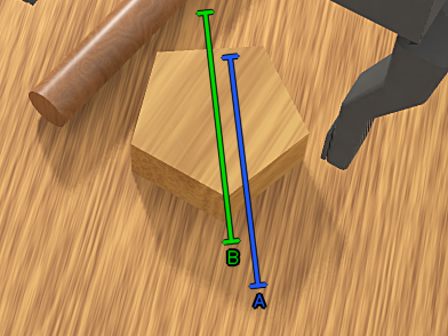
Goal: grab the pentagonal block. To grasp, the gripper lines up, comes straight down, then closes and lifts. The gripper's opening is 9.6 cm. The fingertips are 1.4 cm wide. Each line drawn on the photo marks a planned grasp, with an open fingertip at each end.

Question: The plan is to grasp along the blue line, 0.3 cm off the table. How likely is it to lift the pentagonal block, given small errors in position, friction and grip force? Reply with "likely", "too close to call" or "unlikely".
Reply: likely
